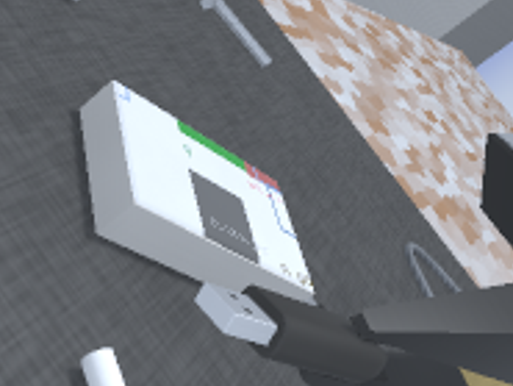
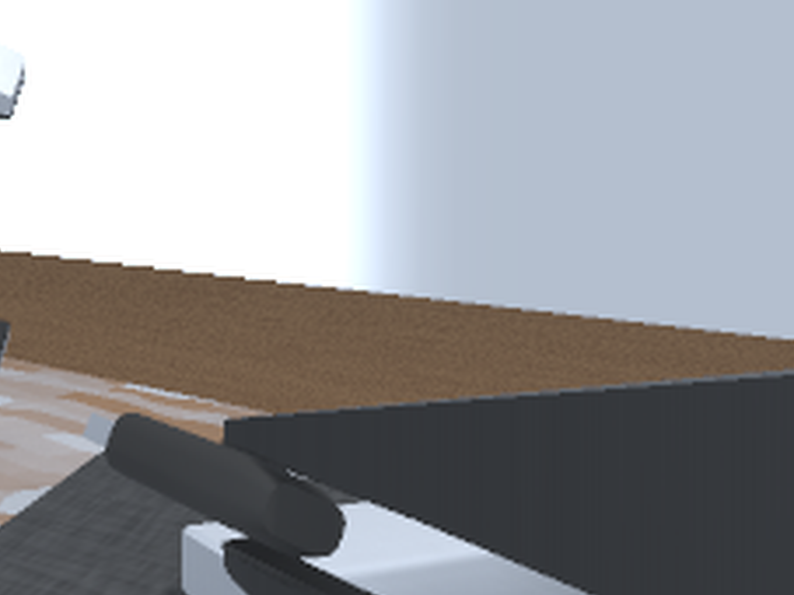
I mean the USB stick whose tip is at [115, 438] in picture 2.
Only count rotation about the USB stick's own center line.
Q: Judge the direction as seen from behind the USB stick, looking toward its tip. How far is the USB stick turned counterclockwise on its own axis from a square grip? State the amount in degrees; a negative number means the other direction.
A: -26

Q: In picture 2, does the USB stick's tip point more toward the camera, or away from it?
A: away

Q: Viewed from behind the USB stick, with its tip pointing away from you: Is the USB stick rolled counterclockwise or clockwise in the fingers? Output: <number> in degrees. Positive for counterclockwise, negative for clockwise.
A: -26

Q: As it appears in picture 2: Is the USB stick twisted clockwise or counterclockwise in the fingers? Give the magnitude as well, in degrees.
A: 26° clockwise

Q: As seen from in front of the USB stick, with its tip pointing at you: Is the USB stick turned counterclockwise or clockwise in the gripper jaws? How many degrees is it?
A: 26° counterclockwise
